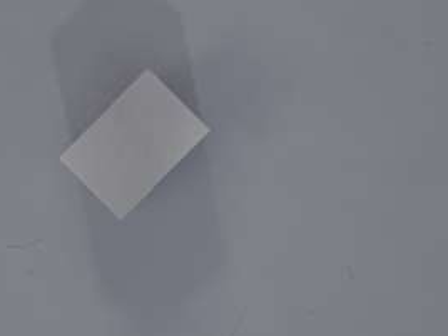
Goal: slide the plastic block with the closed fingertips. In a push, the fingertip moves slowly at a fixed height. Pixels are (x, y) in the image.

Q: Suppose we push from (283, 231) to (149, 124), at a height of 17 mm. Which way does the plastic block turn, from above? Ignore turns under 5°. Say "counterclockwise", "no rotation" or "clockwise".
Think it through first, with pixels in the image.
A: In the image, it goes mostly left.
The center of mass is at (137, 145).
The push's line passes above the center of mass.
Pushing left, above the center of mass, turns it counterclockwise.
Answer: counterclockwise
